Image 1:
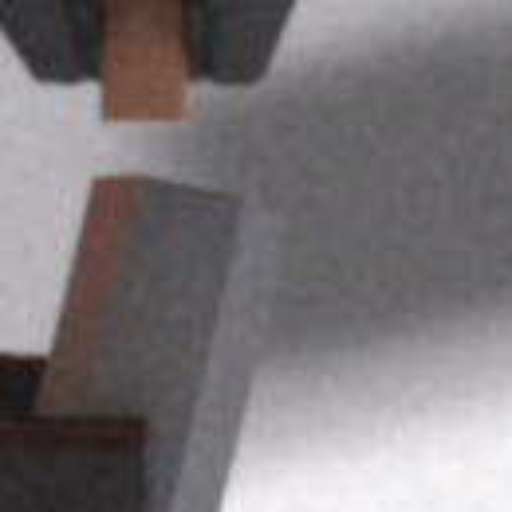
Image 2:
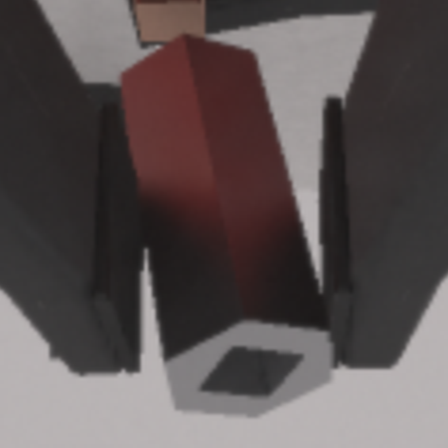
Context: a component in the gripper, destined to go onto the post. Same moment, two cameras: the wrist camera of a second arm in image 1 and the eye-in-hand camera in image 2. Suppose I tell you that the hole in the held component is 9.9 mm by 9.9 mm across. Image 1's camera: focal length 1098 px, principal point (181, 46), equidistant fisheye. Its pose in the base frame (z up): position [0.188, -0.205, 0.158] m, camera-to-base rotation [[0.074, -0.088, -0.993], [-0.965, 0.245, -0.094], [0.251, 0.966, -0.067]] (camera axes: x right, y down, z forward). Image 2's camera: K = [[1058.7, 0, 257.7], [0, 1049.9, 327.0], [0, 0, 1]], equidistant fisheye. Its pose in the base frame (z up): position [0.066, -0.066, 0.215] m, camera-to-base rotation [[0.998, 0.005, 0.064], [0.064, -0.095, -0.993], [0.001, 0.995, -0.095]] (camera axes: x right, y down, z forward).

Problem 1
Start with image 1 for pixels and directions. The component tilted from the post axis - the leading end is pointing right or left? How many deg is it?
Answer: Right, 13 degrees

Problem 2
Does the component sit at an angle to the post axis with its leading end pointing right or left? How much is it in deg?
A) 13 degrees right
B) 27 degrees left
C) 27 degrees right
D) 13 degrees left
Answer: A

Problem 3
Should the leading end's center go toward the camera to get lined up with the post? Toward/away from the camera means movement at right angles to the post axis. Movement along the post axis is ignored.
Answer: No

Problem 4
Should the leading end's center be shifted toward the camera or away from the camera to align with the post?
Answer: Away

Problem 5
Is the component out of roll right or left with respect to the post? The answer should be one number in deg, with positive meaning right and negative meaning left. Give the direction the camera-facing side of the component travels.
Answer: 30

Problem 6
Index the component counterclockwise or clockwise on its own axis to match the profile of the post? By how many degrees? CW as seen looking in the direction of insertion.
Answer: Counterclockwise, 30 degrees

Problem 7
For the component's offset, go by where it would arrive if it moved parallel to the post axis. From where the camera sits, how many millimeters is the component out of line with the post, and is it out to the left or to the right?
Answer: 5.2 mm, to the right

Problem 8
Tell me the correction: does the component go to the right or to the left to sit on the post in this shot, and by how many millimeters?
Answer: To the left, 5.2 millimeters

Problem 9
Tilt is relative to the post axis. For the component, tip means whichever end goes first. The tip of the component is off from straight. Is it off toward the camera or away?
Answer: away

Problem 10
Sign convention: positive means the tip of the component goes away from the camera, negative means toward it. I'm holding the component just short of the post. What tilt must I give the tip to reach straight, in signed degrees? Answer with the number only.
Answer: -10
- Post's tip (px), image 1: (145, 122)
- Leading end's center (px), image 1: (191, 197)
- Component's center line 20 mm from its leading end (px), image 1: (149, 370)
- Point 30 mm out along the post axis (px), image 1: (145, 379)
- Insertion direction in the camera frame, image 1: [0.00, -1.00, 0.09]
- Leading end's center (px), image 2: (190, 88)
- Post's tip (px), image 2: (170, 22)
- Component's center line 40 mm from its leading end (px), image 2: (237, 309)
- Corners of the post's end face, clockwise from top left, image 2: (134, 4), (200, 1), (205, 39), (141, 42)
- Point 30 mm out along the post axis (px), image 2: (165, 203)
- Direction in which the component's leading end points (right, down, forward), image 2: [-0.18, -0.82, 0.54]
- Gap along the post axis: 8.5 mm
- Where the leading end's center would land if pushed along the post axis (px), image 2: (191, 42)
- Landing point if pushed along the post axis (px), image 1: (191, 122)

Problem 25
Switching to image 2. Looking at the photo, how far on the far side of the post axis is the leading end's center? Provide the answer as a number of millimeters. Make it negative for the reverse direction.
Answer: 4.9

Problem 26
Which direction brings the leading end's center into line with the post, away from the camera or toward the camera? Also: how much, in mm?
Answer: Toward, 4.9 mm

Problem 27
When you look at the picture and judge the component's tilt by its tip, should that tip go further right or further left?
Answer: The tip should go further right.

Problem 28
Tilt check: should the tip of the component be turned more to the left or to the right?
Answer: right
